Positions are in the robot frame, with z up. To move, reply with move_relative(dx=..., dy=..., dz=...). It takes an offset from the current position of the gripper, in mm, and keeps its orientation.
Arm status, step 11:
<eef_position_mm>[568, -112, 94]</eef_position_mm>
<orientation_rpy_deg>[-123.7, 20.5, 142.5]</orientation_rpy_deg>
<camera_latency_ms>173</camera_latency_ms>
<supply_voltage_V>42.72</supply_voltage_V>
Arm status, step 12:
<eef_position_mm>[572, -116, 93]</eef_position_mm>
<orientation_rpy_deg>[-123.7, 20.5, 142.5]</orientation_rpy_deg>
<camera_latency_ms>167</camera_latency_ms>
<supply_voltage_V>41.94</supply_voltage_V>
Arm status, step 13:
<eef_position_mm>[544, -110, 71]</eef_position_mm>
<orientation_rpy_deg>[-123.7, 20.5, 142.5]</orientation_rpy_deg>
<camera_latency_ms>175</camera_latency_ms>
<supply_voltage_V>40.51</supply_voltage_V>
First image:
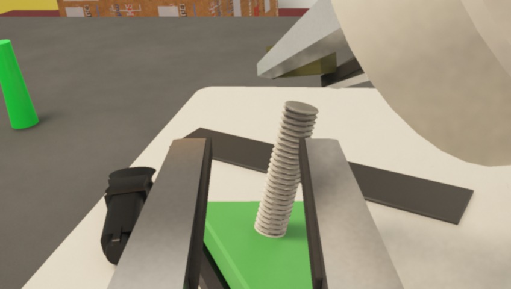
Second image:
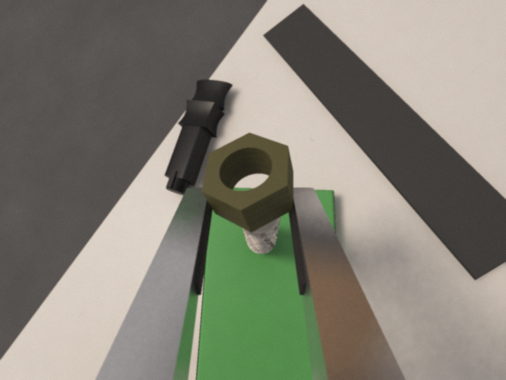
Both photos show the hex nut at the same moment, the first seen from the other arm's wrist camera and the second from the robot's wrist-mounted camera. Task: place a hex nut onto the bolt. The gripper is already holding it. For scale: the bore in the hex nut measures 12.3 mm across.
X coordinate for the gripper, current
544

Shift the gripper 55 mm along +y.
move_relative(dx=0, dy=55, dz=0)
